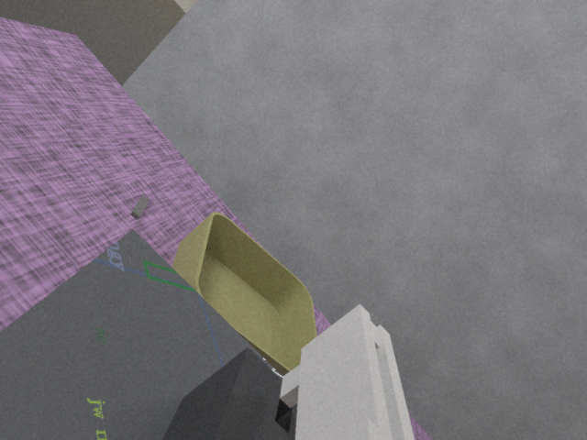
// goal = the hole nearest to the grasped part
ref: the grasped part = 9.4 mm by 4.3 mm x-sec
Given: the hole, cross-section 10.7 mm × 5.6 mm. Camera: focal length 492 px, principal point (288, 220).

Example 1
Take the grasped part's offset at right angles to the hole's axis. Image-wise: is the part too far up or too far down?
Too far up
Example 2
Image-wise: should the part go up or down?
Down
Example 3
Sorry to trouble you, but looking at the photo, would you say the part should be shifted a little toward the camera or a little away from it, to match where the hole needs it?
away
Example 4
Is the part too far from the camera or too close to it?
Too close to the camera, by 3 mm.
